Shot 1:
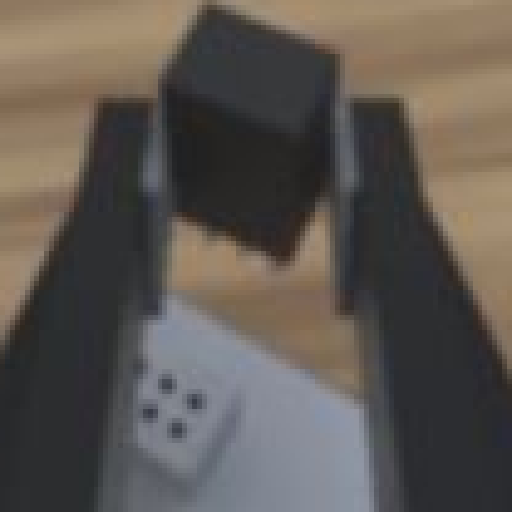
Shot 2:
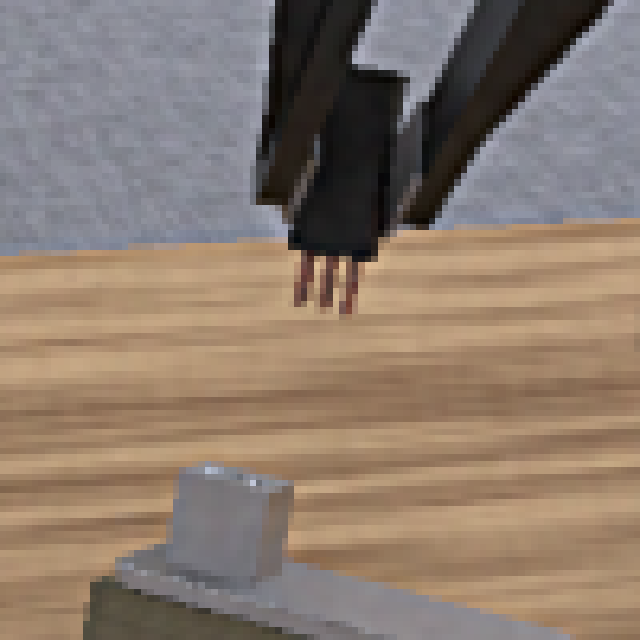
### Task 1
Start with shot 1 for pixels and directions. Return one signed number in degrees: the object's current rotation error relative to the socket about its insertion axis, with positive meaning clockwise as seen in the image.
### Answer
-6
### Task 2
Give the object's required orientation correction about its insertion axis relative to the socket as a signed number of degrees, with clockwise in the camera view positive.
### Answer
6°
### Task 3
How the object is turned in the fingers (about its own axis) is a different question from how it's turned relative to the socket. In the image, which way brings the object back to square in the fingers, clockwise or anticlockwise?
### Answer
anticlockwise
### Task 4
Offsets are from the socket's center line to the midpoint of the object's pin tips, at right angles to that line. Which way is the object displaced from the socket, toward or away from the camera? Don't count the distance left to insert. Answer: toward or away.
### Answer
away
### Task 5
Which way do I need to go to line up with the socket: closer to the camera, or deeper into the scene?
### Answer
Closer to the camera.
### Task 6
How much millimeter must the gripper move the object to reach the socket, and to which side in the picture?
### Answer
10 mm to the left
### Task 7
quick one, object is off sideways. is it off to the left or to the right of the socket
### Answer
to the right
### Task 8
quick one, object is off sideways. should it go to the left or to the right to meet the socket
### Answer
to the left
